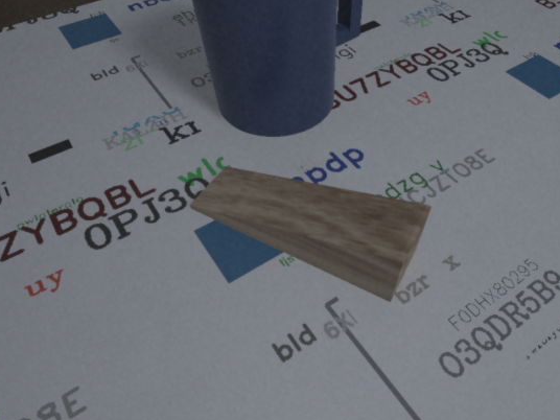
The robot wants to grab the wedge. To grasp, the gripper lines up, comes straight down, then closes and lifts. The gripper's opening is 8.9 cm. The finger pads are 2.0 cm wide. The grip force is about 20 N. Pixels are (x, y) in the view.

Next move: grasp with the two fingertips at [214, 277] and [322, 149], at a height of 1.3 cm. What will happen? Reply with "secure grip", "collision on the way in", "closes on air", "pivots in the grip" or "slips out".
secure grip
